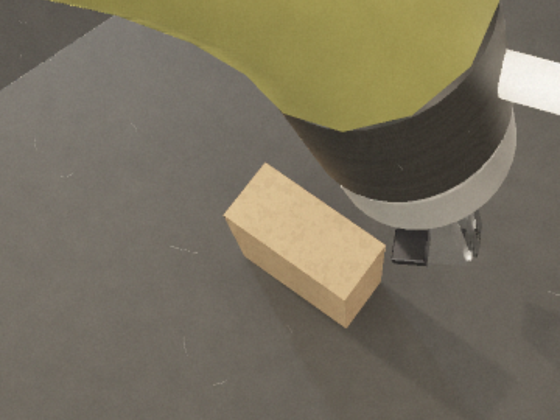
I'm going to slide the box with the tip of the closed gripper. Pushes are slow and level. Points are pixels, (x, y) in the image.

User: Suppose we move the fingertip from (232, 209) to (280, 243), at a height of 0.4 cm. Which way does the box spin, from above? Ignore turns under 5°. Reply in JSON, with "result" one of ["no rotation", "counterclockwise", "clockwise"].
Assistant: {"result": "no rotation"}
